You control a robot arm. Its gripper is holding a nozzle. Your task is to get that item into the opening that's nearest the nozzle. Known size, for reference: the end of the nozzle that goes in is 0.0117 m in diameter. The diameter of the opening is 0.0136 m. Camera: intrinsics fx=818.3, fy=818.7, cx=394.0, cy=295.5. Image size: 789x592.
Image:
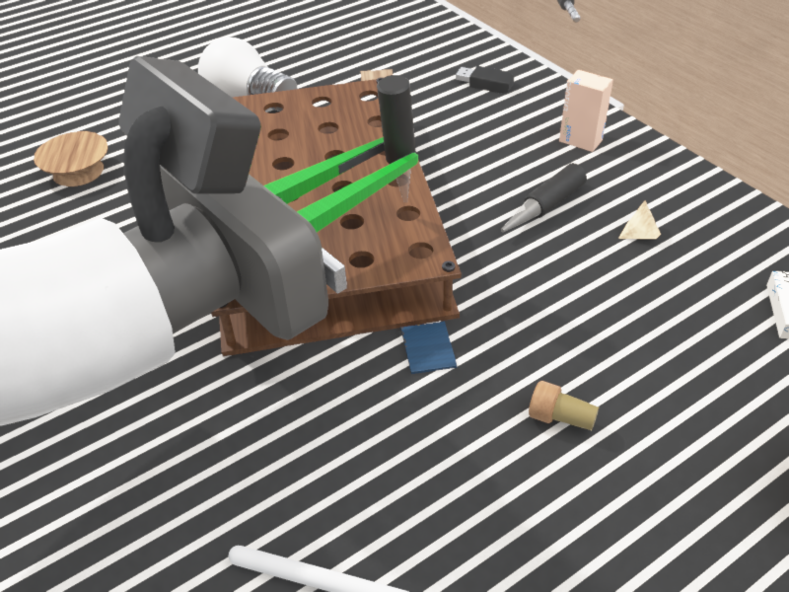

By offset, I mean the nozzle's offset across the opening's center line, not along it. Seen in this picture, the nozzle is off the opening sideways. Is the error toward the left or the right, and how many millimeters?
Toward the left, 1.4 mm
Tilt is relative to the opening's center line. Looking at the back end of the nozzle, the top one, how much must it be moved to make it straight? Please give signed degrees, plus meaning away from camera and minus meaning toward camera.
+3°
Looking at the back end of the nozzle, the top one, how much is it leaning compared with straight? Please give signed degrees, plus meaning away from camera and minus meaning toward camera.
-3°
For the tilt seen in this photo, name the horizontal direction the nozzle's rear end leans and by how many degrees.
Left, 4°
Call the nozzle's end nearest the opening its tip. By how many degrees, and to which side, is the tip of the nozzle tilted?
4° to the right
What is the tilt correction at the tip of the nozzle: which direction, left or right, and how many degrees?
Left, 4°
